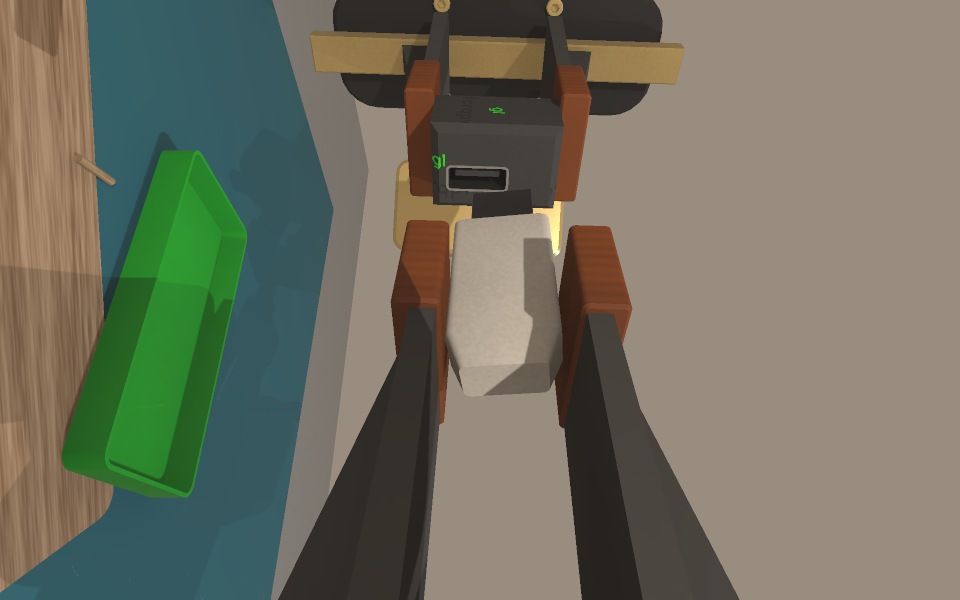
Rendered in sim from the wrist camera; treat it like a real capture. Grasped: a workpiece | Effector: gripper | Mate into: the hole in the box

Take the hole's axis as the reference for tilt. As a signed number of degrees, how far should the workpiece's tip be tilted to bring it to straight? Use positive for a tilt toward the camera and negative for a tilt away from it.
-2°
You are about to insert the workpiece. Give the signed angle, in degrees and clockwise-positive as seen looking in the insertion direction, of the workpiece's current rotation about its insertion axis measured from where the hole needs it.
-8°
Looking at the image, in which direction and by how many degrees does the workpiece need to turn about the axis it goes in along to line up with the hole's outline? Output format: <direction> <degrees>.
clockwise 8
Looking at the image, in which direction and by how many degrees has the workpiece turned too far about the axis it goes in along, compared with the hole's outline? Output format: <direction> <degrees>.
counterclockwise 8
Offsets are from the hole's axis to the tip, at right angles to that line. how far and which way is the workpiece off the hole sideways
5.5 mm right
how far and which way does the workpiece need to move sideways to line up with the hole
5.5 mm left
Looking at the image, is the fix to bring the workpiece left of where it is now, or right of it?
The fix is to bring it left.
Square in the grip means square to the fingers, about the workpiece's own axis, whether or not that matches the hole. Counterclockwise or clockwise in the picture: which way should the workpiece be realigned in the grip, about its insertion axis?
clockwise
